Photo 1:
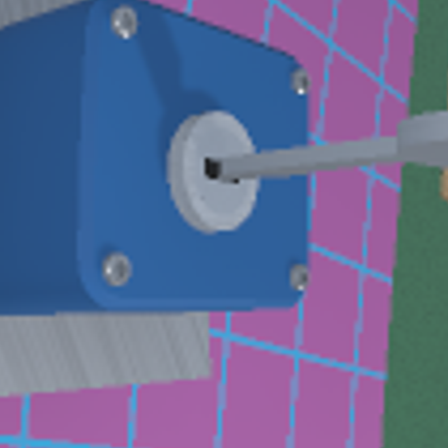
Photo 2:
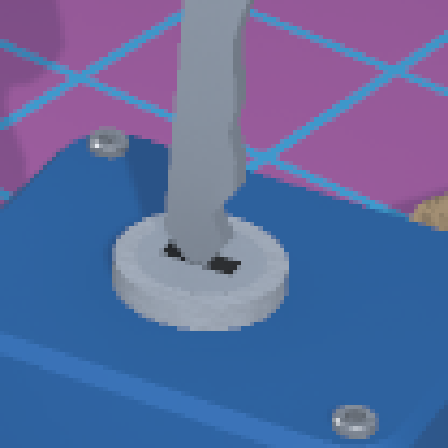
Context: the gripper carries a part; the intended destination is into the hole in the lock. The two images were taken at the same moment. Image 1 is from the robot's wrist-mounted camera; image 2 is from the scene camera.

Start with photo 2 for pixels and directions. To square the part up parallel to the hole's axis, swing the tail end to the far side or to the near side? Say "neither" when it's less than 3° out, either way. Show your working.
Tip at [200, 257]
20 mm back along its center line: [216, 93]
If it were straight, that would be at [216, 93]
The difference has a component of 0.1 px to the near side
At about 4.89 px/mm, that's 0.1 / 4.89 = 0.0 mm
Its tail end leans asin(0.0 / 20) = 0° that way
=> neither
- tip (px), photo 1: [223, 171]
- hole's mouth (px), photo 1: [222, 170]
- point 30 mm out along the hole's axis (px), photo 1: [390, 150]
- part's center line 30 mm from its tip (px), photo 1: [391, 151]
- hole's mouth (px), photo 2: [200, 258]
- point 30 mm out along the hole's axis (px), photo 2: [224, 9]
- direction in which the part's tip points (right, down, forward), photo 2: [0.01, 0.83, 0.56]
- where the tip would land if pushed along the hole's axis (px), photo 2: [200, 258]
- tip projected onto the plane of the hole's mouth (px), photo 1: [222, 171]

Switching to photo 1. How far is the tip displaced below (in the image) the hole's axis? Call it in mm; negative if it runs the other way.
0.0
